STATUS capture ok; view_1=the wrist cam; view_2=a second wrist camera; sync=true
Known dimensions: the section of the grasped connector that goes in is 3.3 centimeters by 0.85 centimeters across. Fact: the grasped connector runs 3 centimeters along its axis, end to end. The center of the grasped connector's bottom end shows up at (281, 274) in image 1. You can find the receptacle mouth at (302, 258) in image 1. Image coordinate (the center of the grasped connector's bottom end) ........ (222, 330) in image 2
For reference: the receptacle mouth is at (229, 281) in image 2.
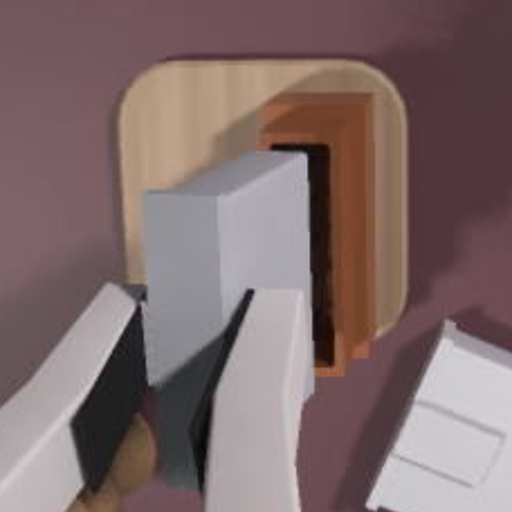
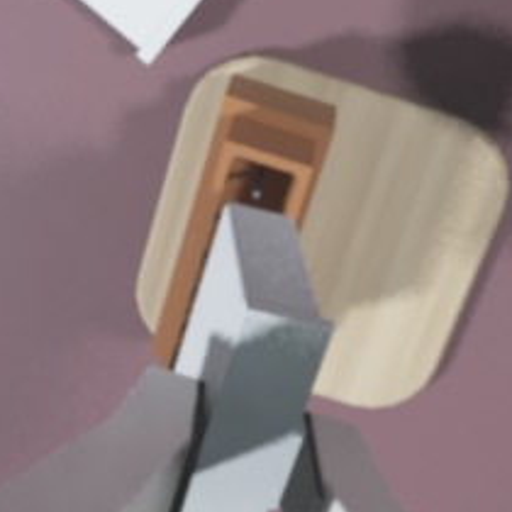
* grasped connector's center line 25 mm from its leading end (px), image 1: (205, 336)
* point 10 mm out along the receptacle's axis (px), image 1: (289, 279)
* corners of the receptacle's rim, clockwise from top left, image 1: (268, 142), (329, 143), (335, 368), (277, 366)
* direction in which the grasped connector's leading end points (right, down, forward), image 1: [0.15, -0.26, 0.95]
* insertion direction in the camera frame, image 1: [-0.02, -0.27, 0.96]
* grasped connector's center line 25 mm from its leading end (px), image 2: (237, 439)
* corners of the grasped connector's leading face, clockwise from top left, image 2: (226, 200), (295, 217), (218, 446), (155, 433)
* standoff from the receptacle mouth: 12 mm
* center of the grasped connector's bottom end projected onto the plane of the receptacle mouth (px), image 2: (231, 292)
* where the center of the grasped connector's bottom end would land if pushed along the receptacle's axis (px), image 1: (297, 249)
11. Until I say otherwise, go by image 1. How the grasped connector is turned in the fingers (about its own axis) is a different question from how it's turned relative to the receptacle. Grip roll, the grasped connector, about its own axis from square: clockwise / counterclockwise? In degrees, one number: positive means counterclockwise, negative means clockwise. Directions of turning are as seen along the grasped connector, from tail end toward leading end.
0
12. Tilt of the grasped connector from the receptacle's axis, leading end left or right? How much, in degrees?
right, 10 degrees
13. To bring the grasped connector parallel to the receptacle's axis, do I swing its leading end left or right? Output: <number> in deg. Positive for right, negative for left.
-10
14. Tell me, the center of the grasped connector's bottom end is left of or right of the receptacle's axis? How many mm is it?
left, 1 mm
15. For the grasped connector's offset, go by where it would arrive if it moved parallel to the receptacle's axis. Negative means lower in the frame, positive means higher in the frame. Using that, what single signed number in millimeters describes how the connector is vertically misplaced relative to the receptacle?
+1 mm
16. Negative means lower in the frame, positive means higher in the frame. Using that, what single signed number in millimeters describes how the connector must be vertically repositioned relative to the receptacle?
-1 mm
